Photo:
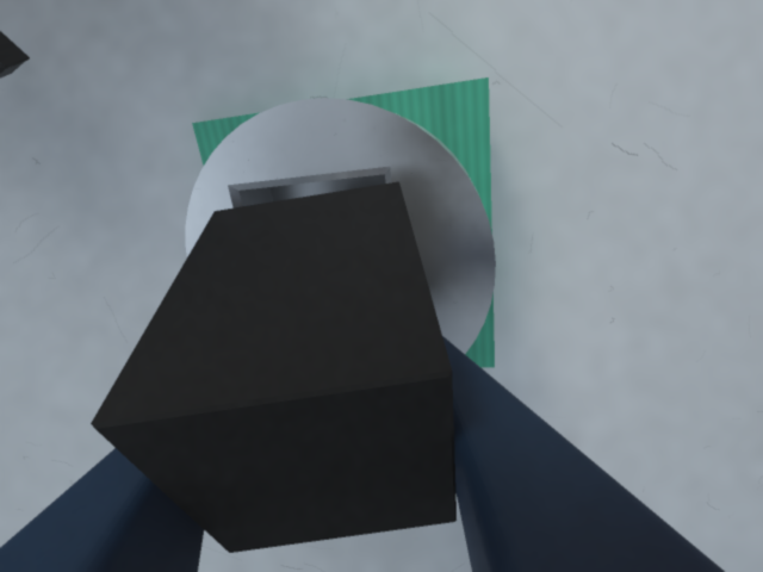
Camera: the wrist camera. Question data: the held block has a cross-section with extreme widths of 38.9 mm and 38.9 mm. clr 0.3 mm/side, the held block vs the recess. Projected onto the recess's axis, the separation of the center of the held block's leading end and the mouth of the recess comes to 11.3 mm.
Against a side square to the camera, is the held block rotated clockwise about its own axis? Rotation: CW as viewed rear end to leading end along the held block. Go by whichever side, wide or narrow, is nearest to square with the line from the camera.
No
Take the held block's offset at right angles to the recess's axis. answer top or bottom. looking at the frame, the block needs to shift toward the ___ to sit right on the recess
bottom
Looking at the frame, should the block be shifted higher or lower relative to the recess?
Lower
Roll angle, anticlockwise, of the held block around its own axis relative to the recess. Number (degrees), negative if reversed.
0.0
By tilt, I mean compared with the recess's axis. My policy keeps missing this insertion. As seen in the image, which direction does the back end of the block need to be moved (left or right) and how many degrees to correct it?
Left, 13.6 degrees
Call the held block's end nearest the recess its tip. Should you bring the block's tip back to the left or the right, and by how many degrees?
The right, 13.6°
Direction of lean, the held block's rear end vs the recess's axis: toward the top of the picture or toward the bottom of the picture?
Down
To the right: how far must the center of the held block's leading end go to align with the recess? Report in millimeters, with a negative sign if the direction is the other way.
-5.5
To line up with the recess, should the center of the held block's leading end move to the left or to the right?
Left
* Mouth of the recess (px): (320, 258)
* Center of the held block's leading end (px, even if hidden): (327, 270)
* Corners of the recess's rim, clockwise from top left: (235, 191), (383, 174), (400, 322), (268, 327)
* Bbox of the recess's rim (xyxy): [235, 174, 400, 327]
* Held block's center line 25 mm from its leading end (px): (322, 347)
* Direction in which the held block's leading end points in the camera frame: [-0.08, -0.61, 0.79]
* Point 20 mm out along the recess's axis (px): (291, 285)
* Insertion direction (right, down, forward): [0.17, -0.36, 0.92]
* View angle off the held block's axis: 35.5°
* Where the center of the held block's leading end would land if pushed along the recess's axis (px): (339, 256)
